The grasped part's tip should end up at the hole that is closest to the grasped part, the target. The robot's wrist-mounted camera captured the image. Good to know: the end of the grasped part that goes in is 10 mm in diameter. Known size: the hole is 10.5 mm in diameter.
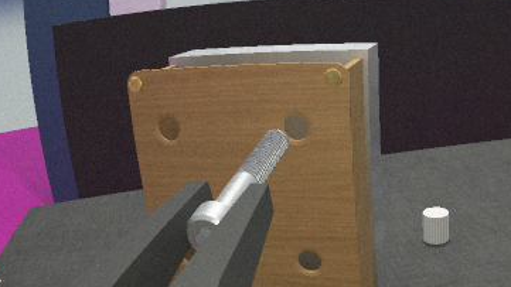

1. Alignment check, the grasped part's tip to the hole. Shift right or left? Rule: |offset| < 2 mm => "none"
right
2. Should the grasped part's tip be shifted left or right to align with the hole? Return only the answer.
right
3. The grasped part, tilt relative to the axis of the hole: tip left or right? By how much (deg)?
right, 1 deg
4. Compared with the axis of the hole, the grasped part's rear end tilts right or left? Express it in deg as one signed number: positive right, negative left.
-1
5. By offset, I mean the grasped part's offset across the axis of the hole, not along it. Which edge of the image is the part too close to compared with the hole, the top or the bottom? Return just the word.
bottom
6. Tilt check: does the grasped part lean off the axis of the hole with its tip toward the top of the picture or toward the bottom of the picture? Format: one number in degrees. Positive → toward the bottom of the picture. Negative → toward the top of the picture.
-10
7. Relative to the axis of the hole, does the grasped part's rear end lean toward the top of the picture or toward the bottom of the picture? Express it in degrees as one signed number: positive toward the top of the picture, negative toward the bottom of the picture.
-10
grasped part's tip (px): (276, 140)
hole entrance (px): (295, 128)
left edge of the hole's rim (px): (282, 128)
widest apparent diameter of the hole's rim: 27 px
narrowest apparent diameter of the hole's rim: 25 px
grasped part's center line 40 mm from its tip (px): (234, 200)
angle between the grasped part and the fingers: 0 deg
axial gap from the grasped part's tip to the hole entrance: 12.2 mm
